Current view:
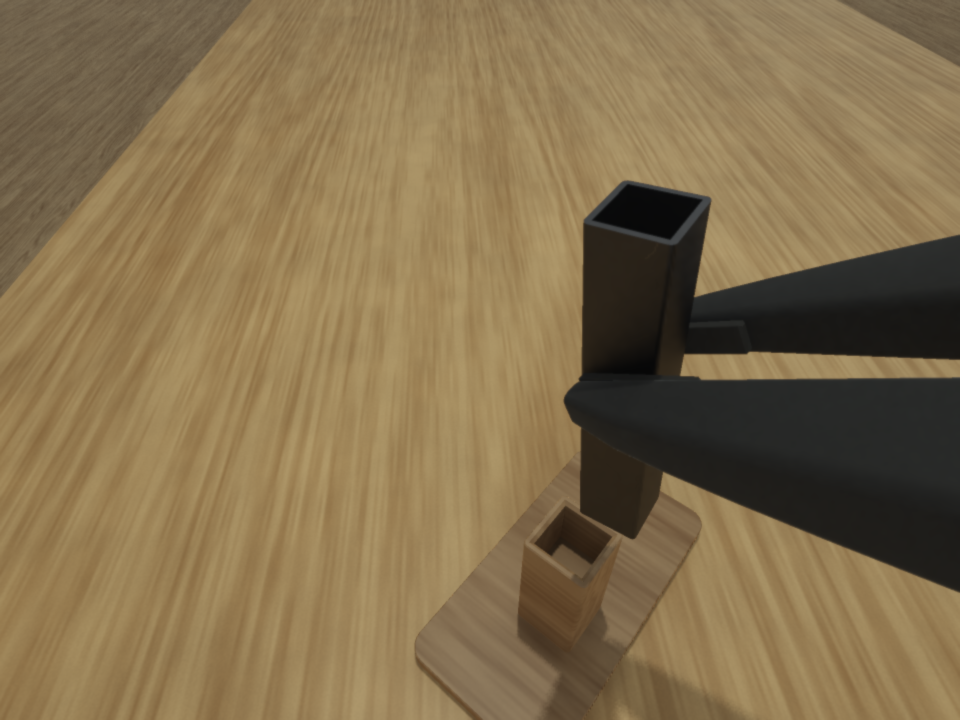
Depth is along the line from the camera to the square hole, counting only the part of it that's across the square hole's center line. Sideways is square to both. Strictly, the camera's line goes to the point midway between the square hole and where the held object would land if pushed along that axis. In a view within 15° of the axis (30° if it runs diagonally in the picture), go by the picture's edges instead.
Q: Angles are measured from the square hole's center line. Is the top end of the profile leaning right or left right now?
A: Left

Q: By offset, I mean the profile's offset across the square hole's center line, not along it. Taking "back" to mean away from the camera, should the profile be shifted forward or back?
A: back

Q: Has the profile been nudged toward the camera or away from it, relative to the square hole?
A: Toward it

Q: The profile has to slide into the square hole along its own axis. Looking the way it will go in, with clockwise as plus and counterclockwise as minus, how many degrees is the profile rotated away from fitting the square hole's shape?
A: -4°

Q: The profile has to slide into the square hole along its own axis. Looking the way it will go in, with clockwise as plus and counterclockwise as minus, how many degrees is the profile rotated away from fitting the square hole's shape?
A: -4°

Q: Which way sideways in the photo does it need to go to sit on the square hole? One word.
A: left

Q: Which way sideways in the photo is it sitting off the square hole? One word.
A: right

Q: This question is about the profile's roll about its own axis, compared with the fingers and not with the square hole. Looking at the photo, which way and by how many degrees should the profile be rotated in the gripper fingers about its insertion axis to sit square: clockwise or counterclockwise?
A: clockwise, 4°

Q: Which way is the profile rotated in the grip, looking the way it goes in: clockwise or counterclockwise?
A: counterclockwise
